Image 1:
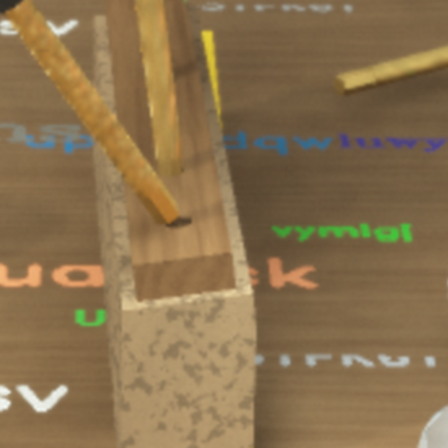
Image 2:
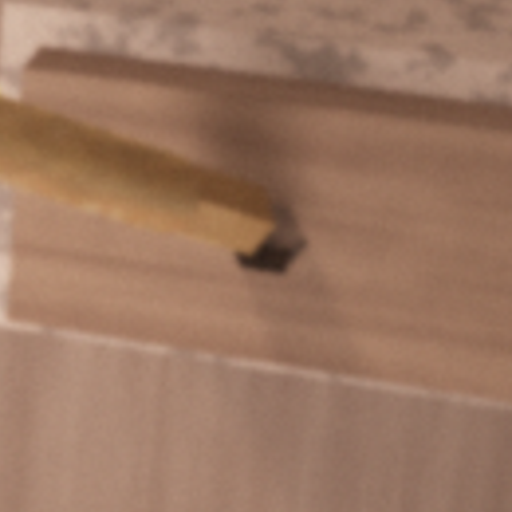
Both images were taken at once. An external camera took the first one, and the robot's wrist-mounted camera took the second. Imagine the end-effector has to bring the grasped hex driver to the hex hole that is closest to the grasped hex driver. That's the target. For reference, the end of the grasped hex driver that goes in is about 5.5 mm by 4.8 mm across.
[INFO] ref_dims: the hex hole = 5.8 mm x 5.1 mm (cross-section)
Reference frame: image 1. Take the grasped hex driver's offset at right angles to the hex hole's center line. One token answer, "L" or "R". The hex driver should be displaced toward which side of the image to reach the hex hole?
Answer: R

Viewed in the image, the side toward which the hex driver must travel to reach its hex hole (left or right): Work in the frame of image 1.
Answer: Right

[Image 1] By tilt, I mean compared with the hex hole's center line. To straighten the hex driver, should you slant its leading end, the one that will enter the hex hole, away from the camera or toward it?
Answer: toward

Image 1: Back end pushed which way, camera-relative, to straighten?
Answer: Away from the camera.

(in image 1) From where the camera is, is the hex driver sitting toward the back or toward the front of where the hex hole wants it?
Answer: front

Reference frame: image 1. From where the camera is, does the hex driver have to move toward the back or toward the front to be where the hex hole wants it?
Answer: back

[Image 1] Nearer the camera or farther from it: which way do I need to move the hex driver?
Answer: Farther from it.

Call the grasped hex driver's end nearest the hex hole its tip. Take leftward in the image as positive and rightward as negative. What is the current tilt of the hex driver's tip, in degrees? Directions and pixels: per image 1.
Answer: -19.4°

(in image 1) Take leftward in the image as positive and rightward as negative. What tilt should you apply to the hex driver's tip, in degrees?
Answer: 19.4°
